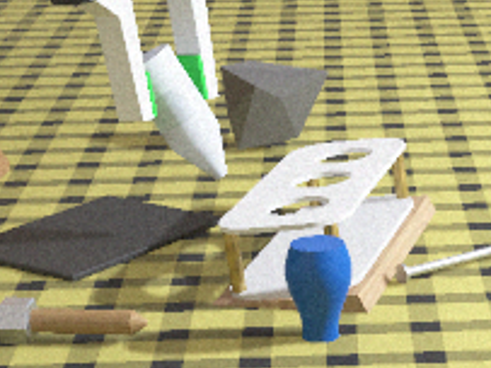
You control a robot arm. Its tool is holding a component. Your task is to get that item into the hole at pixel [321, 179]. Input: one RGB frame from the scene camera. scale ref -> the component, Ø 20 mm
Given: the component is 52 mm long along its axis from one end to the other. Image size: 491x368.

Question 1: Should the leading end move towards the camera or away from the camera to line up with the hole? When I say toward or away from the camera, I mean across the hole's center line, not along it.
Towards
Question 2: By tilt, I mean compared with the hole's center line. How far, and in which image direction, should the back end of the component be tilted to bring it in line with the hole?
23° to the right
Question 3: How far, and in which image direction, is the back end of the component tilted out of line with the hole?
23° to the left
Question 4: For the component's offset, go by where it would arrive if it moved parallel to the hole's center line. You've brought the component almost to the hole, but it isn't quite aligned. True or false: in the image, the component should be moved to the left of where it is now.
False
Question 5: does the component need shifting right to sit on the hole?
yes
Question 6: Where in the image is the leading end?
(221, 175)
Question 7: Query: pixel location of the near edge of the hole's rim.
(323, 186)
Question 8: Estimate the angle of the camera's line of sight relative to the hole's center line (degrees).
76
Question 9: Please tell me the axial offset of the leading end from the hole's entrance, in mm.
3
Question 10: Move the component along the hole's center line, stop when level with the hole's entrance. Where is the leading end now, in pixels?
(222, 183)
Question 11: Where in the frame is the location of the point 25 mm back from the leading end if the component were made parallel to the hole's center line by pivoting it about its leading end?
(209, 110)
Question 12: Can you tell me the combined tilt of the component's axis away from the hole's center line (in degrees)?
23
